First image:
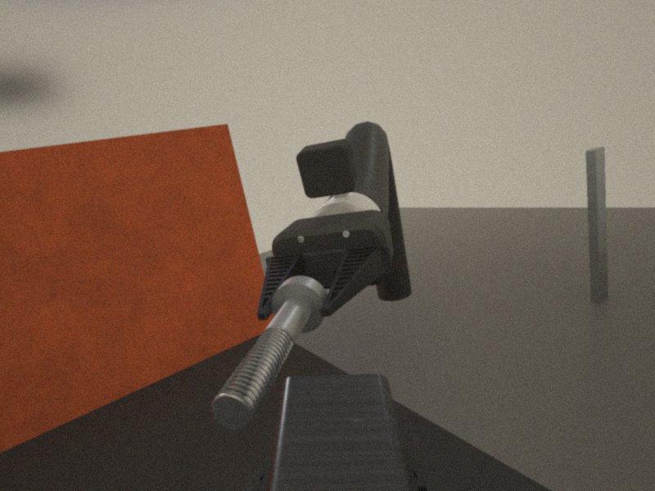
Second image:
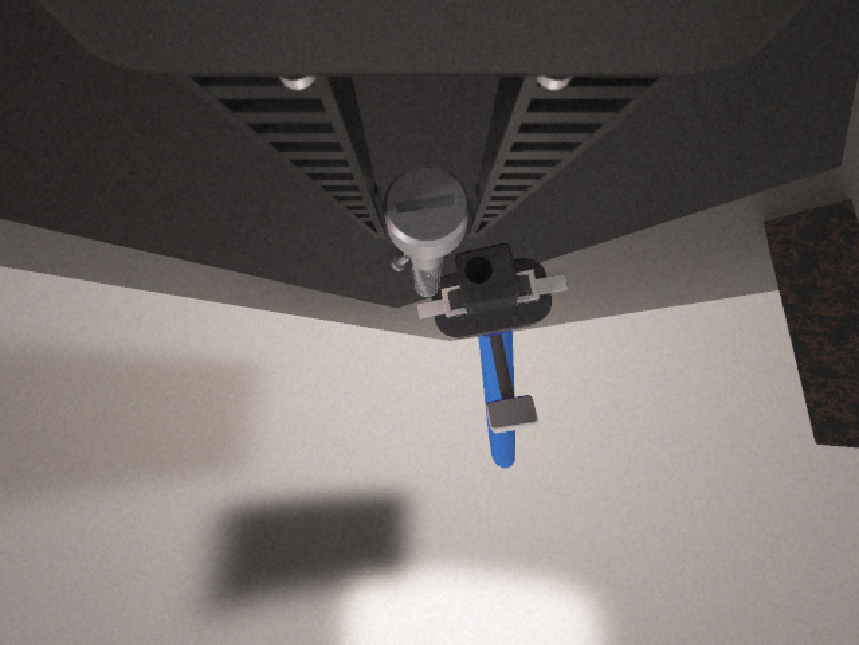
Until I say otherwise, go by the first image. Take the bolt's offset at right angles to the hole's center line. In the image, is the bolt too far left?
Yes

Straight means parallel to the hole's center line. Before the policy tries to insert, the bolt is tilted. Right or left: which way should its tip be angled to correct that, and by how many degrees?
Right, 13 degrees

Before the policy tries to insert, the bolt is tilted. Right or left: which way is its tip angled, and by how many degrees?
Left, 13 degrees
